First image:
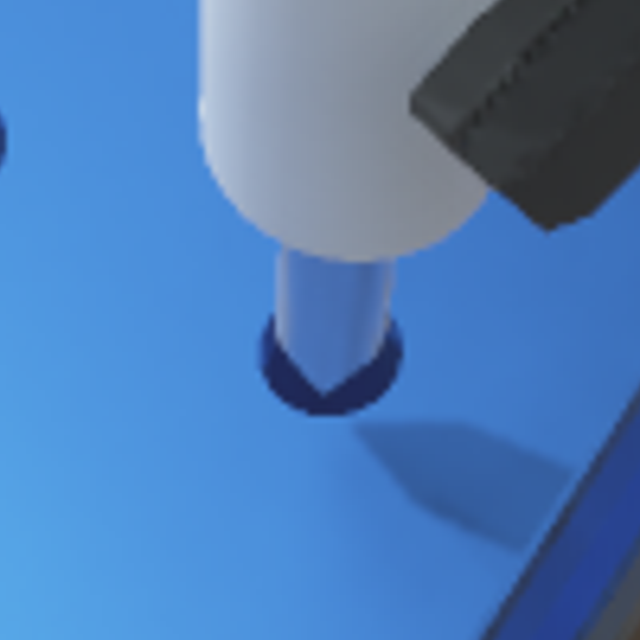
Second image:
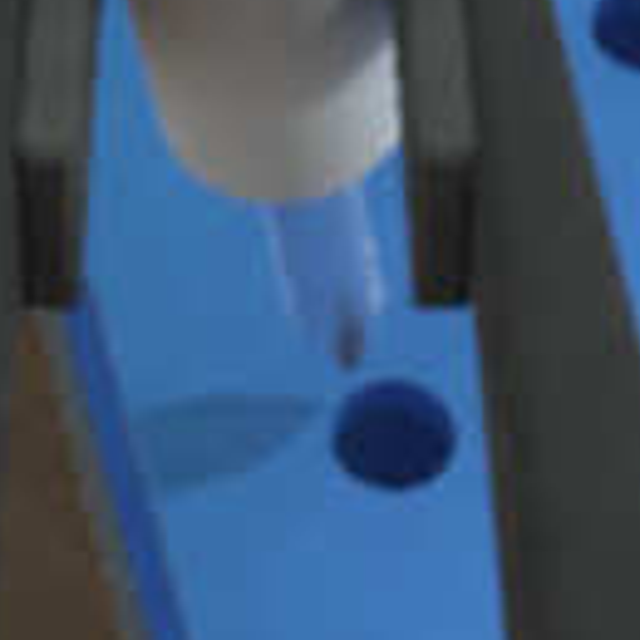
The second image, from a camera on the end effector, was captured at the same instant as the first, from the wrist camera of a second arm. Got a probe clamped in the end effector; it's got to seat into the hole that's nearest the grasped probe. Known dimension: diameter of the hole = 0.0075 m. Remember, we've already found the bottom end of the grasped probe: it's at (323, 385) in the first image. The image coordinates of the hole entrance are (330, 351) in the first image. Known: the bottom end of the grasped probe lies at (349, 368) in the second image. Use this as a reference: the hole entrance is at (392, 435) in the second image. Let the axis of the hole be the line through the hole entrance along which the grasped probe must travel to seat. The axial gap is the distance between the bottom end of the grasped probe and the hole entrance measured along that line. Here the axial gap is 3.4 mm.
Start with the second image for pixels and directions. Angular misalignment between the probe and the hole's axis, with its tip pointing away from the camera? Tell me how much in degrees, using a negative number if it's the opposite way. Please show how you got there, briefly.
If it were straight, the probe would be seen about 31° from end-on
It's seen about 28° from end-on
Its top leans 31 - 28 = 3° towards the camera, so its tip points away from the camera
=> 3
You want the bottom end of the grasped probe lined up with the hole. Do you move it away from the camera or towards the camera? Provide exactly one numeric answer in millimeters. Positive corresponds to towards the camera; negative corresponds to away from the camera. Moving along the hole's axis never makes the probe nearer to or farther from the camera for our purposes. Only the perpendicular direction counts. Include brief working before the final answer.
The second image: tip at (349, 368), hole at (392, 435)
The first image: tip at (323, 385), hole at (330, 351)
Let g be the gap along the axis, d the offset away from the second image's camera, and s the offset to the right in the second image
s ≈ -2.7 mm
In the second image it looks 3.6 mm out along the axis: 0.5 g + 0.87 d + 0.01 s = 3.6
In the first image it looks -1.6 mm out along the axis: 0.45 g - 0.44 d + 0.78 s = -1.6
Solving: g = 3.3 mm, d = 2.3 mm
=> 2.3
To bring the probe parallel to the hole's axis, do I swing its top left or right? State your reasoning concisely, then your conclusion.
Tip at (349, 368)
30 mm back along its center line: (285, 90)
If it were straight, that would be at (365, 61)
The difference has a component of 77.5 px left
At about 19.75 px/mm, that's 77.5 / 19.75 = 3.9 mm
Its top leans asin(3.9 / 30) = 7° that way, so its tip points right
=> right
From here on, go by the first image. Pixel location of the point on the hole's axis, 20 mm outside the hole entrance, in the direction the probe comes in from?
(293, 159)
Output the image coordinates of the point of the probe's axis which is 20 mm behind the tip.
(342, 218)
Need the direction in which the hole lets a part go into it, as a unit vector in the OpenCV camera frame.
[-0.01, 0.34, 0.94]
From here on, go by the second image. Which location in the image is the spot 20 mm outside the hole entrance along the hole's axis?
(406, 247)
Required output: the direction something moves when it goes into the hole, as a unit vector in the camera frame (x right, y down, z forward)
[0.00, 0.62, 0.78]
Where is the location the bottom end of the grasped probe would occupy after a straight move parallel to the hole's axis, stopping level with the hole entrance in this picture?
(348, 397)
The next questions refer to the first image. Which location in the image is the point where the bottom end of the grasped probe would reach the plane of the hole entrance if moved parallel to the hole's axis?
(329, 414)
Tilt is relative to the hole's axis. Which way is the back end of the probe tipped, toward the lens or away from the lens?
Toward the lens
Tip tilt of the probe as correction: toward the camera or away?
As correction, the tip should be tilted 5° toward the camera.
